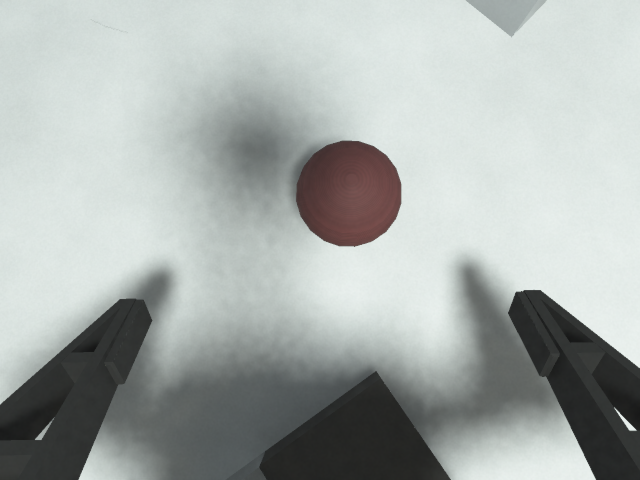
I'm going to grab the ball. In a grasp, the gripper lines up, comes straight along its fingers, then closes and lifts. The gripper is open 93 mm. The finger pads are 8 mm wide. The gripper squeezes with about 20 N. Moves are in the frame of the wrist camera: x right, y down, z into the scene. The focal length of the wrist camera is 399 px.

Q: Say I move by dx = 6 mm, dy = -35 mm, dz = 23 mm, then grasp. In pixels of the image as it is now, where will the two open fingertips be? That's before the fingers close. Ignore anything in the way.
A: (199, 185) and (495, 177)

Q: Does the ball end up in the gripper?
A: Yes.
